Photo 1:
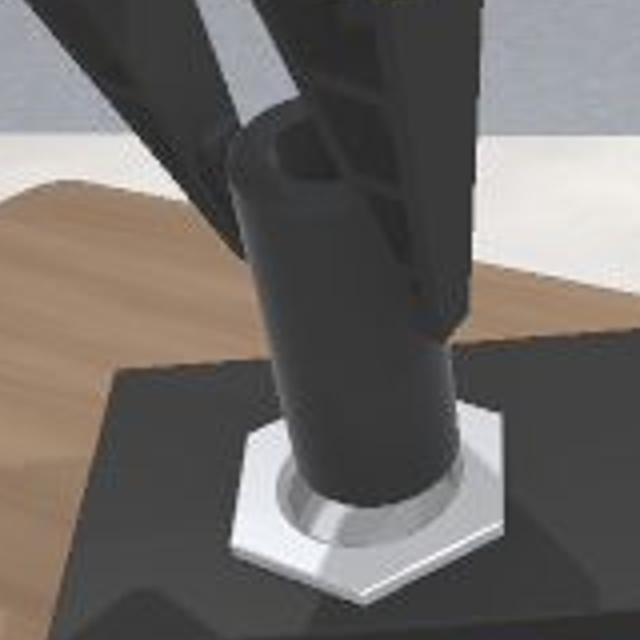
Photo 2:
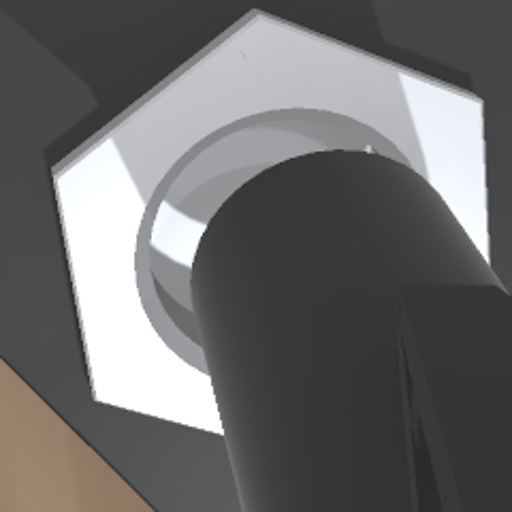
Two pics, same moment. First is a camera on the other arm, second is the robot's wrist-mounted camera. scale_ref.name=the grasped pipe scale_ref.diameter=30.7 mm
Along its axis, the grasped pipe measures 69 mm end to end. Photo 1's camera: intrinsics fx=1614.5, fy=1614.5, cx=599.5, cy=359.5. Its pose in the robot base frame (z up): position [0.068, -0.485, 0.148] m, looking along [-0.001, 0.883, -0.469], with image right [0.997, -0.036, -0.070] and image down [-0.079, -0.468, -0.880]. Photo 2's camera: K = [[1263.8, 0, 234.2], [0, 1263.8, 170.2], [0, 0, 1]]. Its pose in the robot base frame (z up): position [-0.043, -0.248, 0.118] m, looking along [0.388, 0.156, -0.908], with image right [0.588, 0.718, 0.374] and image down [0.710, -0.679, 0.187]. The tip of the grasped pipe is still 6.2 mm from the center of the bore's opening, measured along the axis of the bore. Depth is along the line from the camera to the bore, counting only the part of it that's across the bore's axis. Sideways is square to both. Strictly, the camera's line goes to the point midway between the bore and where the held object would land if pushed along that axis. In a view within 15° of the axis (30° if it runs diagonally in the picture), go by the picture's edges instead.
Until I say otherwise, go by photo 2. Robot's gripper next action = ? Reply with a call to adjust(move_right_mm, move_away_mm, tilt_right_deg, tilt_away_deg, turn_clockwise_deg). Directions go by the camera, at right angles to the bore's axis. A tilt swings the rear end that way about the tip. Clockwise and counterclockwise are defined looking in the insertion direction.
adjust(-2.7, -1.7, 4, -3, 0)
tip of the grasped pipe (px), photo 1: (376, 442)
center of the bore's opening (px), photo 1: (370, 476)
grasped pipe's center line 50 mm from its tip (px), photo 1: (341, 240)
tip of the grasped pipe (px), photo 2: (327, 276)
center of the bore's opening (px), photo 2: (286, 253)
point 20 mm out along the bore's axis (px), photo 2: (331, 334)
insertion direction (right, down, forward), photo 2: [-0.19, -0.35, 0.92]
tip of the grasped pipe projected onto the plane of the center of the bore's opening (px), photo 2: (313, 253)
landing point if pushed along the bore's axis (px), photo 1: (381, 466)
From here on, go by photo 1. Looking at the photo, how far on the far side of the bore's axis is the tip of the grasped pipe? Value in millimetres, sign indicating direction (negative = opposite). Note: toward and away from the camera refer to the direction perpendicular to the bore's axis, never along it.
2.0
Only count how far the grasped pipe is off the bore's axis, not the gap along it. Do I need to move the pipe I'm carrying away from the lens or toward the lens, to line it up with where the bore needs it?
I need to move it toward the lens.
